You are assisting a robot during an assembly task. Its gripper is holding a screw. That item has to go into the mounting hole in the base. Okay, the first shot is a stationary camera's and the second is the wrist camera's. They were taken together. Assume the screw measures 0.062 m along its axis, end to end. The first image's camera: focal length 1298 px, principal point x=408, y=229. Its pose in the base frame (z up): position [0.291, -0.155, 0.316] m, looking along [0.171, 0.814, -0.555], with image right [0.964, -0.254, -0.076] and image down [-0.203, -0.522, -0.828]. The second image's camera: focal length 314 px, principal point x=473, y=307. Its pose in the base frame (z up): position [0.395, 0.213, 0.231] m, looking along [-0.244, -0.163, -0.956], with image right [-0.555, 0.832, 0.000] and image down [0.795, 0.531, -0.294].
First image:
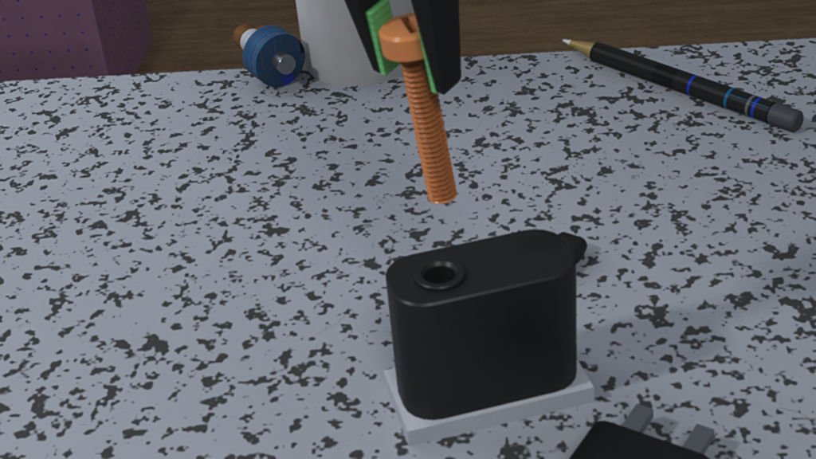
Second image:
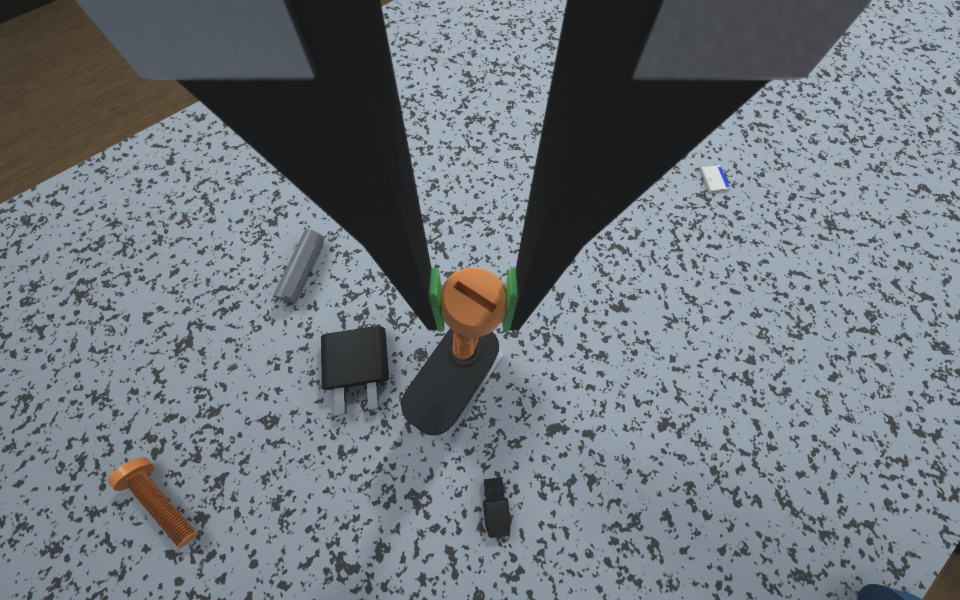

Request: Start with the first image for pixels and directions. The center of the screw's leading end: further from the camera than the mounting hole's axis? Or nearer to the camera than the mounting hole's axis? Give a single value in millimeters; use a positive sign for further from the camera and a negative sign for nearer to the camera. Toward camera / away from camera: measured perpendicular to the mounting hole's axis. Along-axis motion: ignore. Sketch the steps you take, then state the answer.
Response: Tip at x=442, y=196, mounting hole at x=439, y=272
Gap along the axis ≈ 28.1 mm
Pushed straight in, it lands at x=447, y=266
Its miss has a component of 5.6 px further from the camera
Scale that way ≈ 1.71 px/mm
Offset = 5.6 / 1.71 = 3.3 mm
Final answer: 3.3
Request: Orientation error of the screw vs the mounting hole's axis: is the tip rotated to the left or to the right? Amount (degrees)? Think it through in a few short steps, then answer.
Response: Tip at x=442, y=196
50 mm back along its center line: x=416, y=61
If it were straight, that would be at x=432, y=59
The difference has a component of 16.9 px to the left
At about 3.25 px/mm, that's 16.9 / 3.25 = 5.2 mm
Its top leans asin(5.2 / 50) = 6° that way, so its tip points to the right
Final answer: right, 6°
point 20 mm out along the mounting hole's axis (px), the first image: x=435, y=223
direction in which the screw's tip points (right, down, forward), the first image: [0.18, 0.82, 0.54]
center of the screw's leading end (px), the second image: x=463, y=349
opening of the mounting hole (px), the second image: x=464, y=349
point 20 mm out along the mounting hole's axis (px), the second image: x=463, y=342
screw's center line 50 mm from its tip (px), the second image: x=471, y=311
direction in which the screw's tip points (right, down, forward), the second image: [-0.08, 0.35, 0.93]
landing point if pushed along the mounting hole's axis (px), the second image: x=464, y=357
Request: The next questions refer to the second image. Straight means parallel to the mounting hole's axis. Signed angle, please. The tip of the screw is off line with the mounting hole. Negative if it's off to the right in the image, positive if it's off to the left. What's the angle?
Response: 5°
